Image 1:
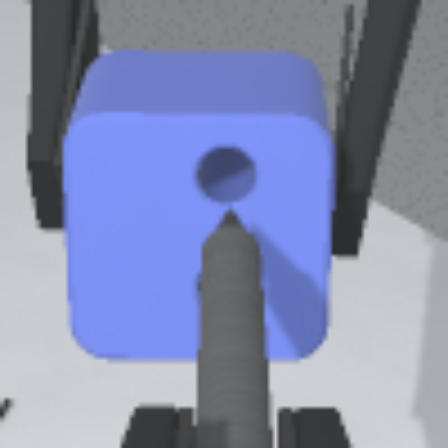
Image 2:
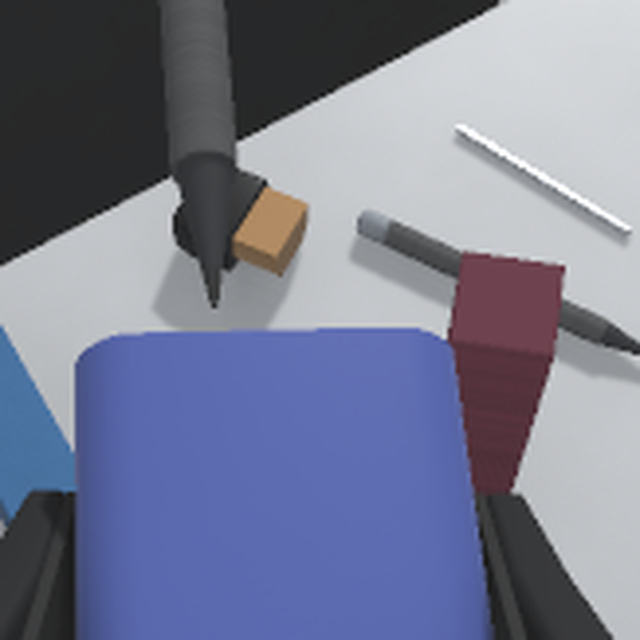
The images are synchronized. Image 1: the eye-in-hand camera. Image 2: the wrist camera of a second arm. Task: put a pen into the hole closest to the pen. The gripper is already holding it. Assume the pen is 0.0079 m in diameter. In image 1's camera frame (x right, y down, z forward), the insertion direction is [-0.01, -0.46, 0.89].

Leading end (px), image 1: [230, 210]
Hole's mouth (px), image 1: [226, 177]
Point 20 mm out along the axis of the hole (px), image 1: [225, 223]
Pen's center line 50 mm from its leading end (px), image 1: [232, 346]
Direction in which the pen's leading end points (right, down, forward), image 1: [-0.03, -0.44, 0.90]
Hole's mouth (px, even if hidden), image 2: [225, 373]
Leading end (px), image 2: [214, 306]
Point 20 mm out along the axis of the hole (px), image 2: [215, 223]
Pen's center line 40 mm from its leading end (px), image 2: [194, 30]
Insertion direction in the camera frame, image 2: [0.07, 0.90, -0.43]
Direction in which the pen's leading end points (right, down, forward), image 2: [0.08, 0.91, -0.41]
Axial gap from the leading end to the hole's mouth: 9.9 mm
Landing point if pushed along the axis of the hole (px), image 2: [219, 381]
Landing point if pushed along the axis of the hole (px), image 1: [230, 187]
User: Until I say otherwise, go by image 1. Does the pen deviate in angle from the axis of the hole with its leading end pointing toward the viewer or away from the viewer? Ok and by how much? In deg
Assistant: Away, 1°
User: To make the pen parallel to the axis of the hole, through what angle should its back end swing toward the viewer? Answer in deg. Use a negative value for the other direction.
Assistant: -1
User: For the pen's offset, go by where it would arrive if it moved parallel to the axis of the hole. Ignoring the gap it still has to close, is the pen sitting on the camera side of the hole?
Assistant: No
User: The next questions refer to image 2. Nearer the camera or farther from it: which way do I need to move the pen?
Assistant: Nearer the camera.
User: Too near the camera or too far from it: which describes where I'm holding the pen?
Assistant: Too far from it.
